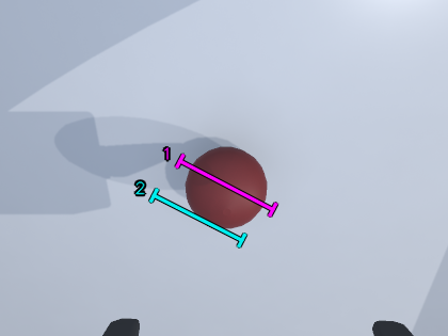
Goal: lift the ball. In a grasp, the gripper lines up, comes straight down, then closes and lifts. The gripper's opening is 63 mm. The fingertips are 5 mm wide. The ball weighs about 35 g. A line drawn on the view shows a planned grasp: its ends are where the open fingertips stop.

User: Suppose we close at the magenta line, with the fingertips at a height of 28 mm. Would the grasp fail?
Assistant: No
